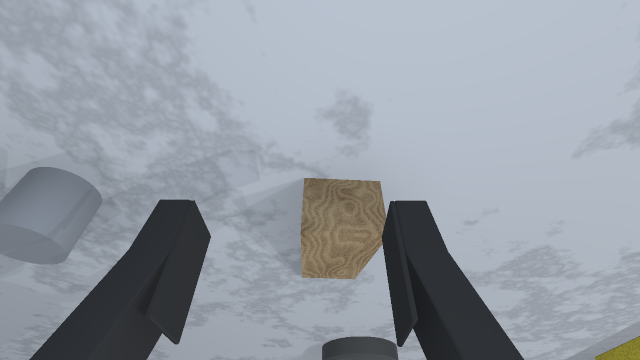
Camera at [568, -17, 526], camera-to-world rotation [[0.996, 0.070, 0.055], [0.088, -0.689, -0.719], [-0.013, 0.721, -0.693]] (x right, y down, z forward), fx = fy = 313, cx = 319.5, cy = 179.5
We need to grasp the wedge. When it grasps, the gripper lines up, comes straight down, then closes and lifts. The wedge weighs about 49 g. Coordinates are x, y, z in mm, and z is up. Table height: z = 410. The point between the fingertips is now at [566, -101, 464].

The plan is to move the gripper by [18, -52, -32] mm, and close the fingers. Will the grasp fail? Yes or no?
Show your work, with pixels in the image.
Open fingertips: [272, 230] and [387, 231]
Their height above the table: 21 mm
Way in: clear.
The fingers overlap it by 11 mm from their tips.
Width at the pads: 40 mm
Once gripped, the pads press on it head-on.
Weight: about 49 g
Center of mass: [336, 238], 22 mm horizontally from the middle of where it's gripped
The pads can hold that.
Answer: No
